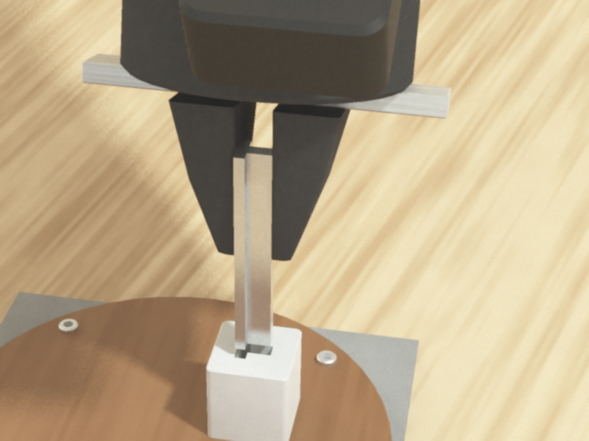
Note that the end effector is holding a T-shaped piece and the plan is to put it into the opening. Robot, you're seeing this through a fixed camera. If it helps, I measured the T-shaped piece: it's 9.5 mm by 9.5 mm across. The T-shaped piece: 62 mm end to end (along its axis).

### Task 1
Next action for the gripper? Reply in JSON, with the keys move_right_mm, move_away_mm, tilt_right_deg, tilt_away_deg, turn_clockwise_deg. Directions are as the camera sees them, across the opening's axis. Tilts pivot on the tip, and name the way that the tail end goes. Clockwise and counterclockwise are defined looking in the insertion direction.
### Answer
{"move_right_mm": -0.1, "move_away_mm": 0.0, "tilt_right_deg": 0, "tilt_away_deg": 0, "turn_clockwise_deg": 0}

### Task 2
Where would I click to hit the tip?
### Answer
(255, 340)

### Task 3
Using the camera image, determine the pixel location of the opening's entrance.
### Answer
(254, 348)

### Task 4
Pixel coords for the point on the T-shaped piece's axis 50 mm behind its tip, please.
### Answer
(255, 190)

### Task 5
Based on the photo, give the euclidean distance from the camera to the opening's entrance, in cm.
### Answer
39.2 cm

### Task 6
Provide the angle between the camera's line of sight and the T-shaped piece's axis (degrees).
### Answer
52 deg

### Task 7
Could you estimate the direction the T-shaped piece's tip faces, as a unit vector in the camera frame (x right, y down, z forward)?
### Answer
[-0.02, 0.83, 0.55]

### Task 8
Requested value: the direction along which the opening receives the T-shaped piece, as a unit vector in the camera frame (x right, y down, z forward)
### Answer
[-0.02, 0.83, 0.55]

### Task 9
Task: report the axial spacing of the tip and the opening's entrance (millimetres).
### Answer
3.1 mm

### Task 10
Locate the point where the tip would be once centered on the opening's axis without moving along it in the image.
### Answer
(254, 340)

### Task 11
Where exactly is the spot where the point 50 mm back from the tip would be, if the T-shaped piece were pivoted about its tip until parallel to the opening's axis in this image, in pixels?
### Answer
(255, 190)

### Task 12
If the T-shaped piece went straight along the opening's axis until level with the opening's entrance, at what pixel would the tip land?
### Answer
(255, 348)
